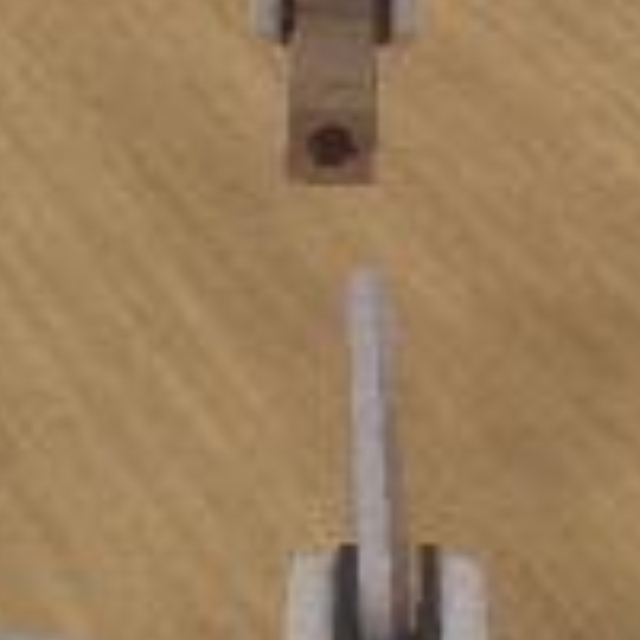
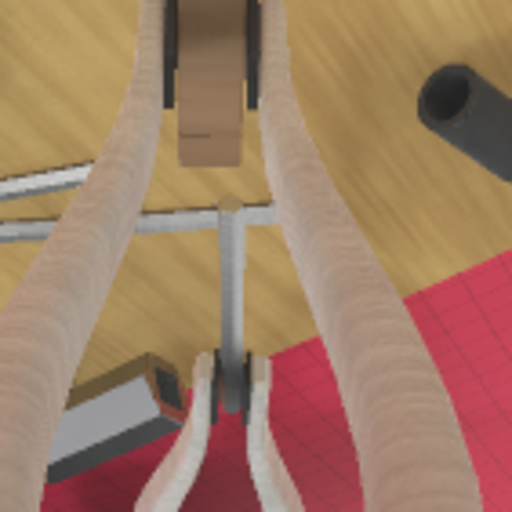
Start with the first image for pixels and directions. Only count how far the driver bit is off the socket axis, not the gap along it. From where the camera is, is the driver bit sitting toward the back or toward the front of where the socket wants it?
back

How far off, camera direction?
6 mm too far from the camera.

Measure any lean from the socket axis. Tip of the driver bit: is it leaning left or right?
Left.

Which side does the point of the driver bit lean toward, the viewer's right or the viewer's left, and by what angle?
The viewer's left, 1.5°

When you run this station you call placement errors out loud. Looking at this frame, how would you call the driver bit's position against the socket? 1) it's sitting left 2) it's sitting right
2

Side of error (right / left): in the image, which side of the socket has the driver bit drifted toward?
Right

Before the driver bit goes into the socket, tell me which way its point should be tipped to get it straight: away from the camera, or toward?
Away

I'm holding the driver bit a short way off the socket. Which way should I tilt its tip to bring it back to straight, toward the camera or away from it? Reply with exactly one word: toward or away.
away

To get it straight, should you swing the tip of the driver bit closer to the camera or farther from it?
farther
